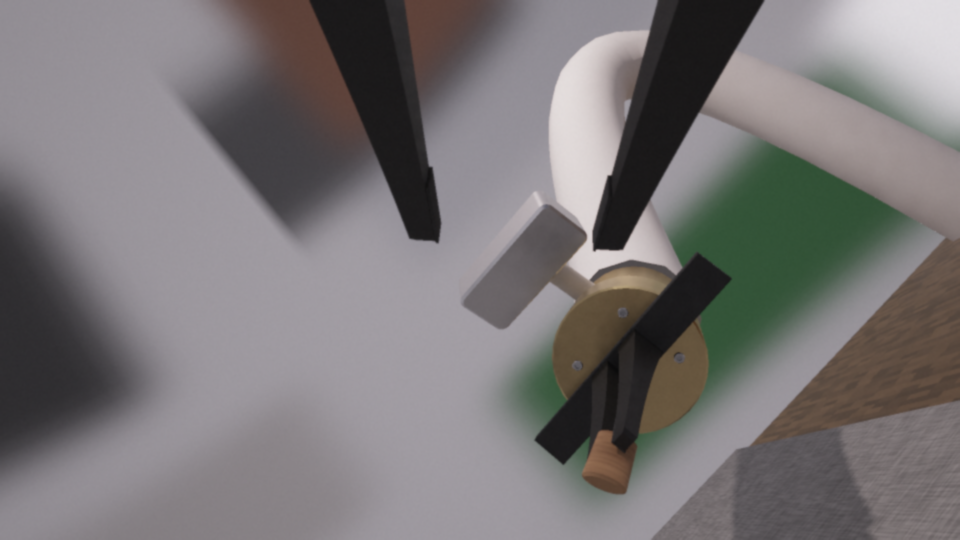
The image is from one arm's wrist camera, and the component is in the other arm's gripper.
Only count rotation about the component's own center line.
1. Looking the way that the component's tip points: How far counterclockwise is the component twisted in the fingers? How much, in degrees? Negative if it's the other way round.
-22.9
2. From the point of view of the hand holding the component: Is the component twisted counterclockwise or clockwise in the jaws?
Clockwise
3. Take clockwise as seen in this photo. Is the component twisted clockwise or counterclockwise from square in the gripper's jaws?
Counterclockwise
